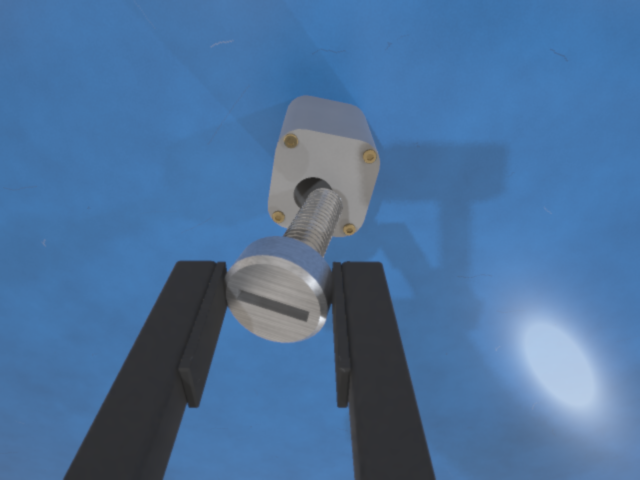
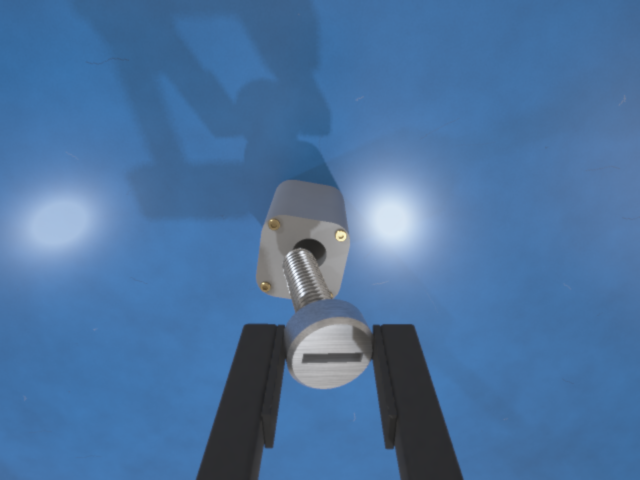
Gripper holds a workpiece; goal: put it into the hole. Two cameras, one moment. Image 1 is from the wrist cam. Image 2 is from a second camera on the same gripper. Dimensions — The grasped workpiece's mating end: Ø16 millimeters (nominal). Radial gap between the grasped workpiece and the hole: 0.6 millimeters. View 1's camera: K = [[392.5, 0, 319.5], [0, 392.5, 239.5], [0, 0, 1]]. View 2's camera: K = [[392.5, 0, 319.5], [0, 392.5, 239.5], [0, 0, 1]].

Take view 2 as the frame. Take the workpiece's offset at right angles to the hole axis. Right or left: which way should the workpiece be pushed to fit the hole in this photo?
It should be pushed to the right.
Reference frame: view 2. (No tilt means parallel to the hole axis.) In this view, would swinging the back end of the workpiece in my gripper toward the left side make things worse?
No
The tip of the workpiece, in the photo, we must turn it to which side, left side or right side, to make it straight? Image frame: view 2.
right
